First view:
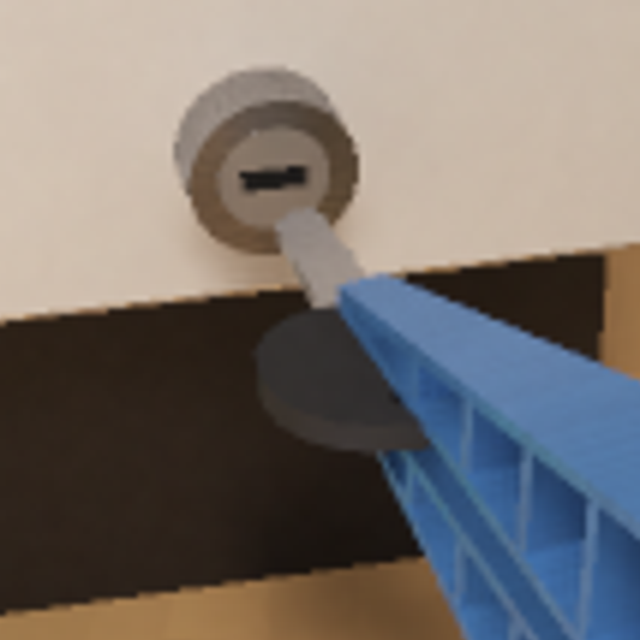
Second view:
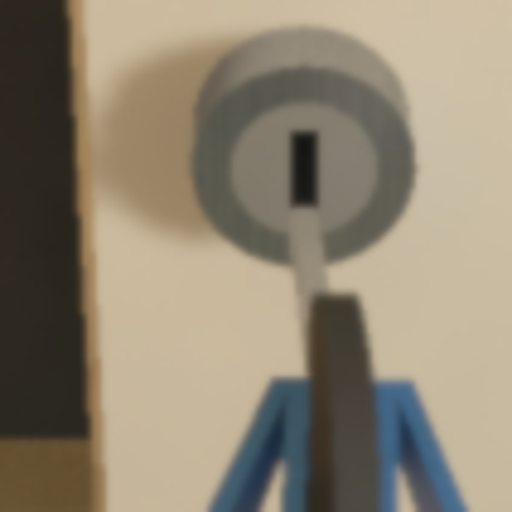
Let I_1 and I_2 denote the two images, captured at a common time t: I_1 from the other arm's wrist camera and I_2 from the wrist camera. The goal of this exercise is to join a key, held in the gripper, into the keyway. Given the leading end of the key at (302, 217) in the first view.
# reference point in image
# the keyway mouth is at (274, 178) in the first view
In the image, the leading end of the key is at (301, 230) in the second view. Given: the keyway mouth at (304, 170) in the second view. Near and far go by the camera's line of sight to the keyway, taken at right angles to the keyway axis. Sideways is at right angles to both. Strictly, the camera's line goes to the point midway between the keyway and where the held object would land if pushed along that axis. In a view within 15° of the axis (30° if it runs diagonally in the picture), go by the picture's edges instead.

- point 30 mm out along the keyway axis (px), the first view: (334, 300)
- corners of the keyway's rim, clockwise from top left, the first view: (240, 172), (308, 164), (308, 185), (240, 192)
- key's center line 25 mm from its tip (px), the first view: (355, 311)
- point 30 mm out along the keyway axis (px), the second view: (311, 339)
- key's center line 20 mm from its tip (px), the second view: (319, 348)
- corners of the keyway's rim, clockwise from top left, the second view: (289, 129), (320, 129), (318, 209), (288, 209)
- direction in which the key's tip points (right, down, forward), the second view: [-0.09, -0.52, 0.85]
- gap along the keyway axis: 9.5 mm
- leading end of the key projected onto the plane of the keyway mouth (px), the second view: (299, 181)
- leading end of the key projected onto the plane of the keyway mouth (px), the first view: (284, 180)
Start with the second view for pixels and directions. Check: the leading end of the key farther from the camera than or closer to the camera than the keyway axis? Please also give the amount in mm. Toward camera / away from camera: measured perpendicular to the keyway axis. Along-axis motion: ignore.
1.2 mm farther
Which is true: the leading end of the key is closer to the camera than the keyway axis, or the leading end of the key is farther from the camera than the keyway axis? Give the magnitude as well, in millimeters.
1.2 mm farther
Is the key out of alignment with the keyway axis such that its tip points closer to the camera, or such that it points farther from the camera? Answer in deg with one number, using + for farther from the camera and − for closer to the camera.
-0.1
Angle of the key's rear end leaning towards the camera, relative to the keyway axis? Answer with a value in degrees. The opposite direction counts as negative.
-0.1
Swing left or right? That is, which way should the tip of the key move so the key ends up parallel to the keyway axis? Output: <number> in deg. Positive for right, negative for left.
3.1
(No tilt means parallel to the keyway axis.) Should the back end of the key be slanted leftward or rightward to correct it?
It should be slanted leftward.
